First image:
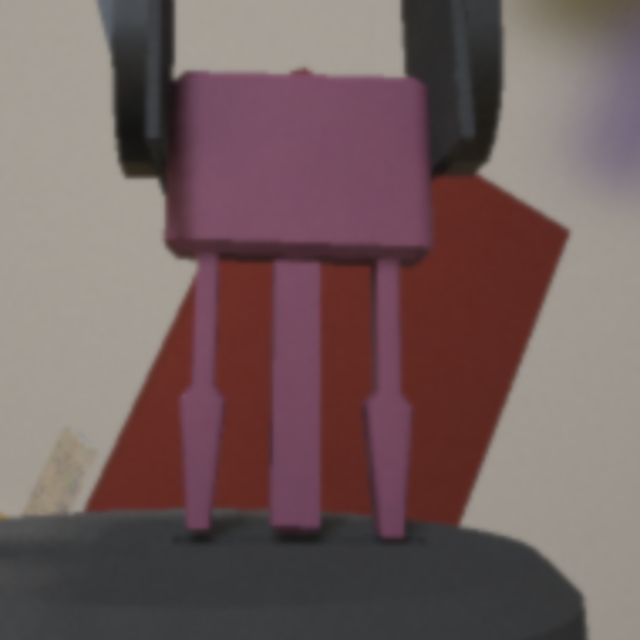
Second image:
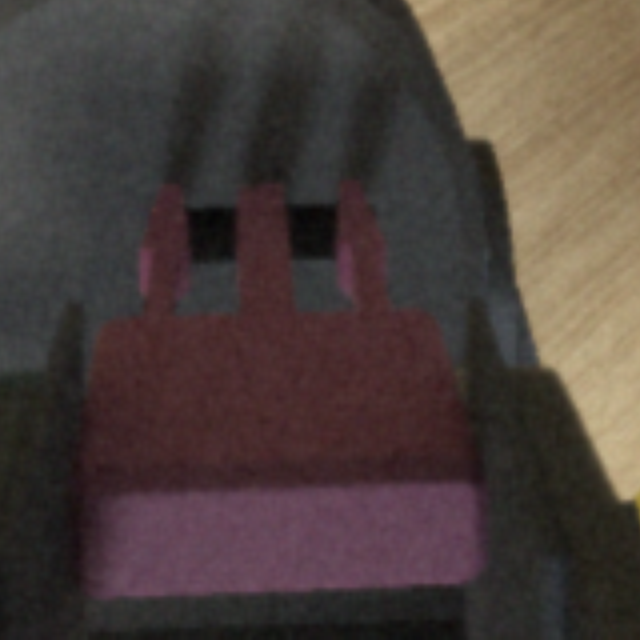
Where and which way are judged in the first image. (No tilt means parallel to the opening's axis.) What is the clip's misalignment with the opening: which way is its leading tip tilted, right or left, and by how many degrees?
Left, 2.2 degrees
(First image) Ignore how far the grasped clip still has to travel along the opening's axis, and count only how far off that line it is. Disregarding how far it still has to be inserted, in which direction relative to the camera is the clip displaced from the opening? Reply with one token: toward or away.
away
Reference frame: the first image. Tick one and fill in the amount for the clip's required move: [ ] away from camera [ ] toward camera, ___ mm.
Toward camera, 2.5 mm
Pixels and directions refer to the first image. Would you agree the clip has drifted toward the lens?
No
